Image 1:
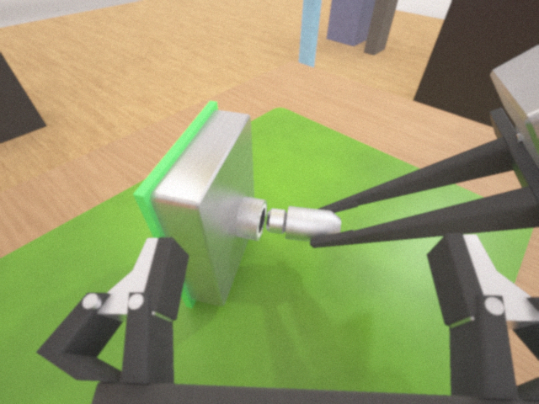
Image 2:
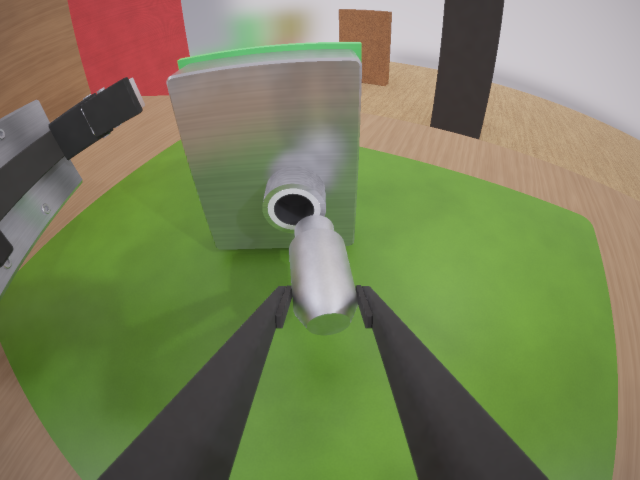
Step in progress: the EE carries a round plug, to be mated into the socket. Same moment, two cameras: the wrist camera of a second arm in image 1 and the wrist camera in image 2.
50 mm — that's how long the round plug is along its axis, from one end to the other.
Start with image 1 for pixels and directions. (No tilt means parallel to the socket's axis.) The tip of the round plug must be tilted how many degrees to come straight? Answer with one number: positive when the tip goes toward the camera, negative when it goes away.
-4°
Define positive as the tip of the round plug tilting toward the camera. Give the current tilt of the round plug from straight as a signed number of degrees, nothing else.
4
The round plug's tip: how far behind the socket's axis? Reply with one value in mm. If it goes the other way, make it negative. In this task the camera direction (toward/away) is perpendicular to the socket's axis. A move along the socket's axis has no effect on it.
+11
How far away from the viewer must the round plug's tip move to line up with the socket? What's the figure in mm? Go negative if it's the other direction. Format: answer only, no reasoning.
-11
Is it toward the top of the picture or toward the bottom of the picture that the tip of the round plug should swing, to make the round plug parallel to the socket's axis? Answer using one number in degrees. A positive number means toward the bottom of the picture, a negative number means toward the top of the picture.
-4
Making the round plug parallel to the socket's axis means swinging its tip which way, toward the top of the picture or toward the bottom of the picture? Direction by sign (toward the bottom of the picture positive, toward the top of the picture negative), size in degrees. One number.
-4
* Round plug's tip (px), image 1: x=267, y=220
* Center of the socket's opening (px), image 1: x=261, y=220
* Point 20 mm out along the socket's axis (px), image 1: x=291, y=226
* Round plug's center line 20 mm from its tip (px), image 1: x=295, y=223
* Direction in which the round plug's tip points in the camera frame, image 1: [-0.99, -0.11, 0.08]
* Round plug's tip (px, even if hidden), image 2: x=313, y=226
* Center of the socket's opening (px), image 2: x=294, y=210
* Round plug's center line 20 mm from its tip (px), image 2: x=318, y=259
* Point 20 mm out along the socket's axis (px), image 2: x=291, y=242
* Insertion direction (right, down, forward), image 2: [-0.02, -0.70, 0.71]
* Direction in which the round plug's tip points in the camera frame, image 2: [-0.12, -0.70, 0.71]
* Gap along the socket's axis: 2 mm
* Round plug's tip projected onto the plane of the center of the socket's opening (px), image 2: x=313, y=223
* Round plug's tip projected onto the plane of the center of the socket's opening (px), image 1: x=265, y=219
